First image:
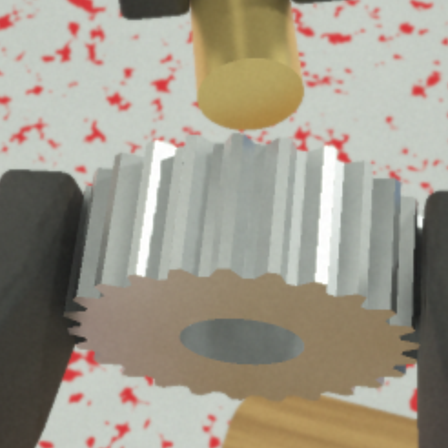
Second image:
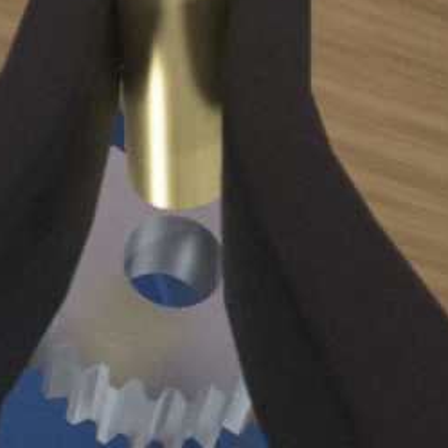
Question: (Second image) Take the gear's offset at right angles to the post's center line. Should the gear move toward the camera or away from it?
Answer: toward

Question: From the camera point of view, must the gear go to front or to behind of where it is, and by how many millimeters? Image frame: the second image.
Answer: To front, 1.2 mm

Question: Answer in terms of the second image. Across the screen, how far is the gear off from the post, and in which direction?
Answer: 0.9 mm to the left

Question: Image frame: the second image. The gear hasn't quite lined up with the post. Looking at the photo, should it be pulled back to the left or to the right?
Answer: It should be pulled back to the right.

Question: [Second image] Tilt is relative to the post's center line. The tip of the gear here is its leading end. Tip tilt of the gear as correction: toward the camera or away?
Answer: As correction, the tip should be tilted 11.6° away from the camera.

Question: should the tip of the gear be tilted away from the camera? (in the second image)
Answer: yes

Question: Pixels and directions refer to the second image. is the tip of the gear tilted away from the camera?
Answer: no

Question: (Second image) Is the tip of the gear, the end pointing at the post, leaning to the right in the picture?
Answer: Yes

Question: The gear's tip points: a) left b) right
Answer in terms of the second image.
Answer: b

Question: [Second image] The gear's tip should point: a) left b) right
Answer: a
